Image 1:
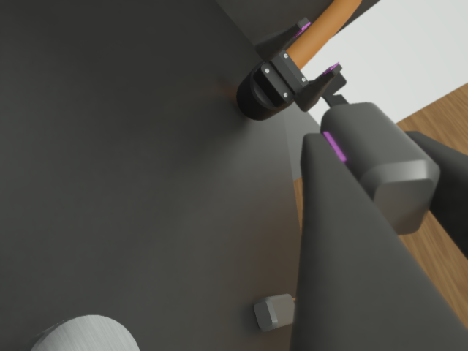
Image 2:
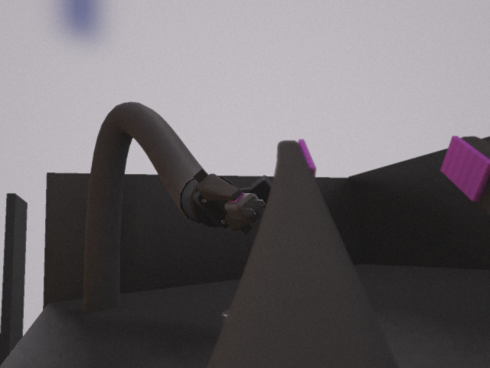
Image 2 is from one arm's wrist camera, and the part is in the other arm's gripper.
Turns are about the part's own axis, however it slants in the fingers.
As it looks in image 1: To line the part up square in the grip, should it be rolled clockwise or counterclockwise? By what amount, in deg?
6° clockwise
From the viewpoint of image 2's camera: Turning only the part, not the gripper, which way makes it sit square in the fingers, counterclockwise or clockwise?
Counterclockwise
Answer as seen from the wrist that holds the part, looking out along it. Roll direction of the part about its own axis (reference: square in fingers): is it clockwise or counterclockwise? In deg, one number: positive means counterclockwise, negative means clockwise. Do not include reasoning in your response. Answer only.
6
